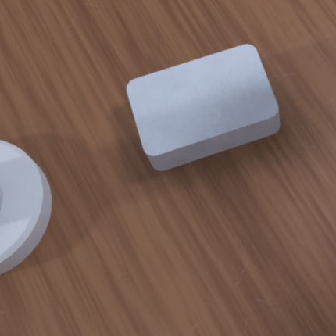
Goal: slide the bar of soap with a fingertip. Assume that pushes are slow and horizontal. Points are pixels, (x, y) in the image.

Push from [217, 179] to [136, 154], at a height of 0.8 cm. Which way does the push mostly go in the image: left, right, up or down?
left

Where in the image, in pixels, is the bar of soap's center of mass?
[204, 106]

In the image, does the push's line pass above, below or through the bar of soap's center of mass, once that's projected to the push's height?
Below it

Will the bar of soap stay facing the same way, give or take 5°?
No.
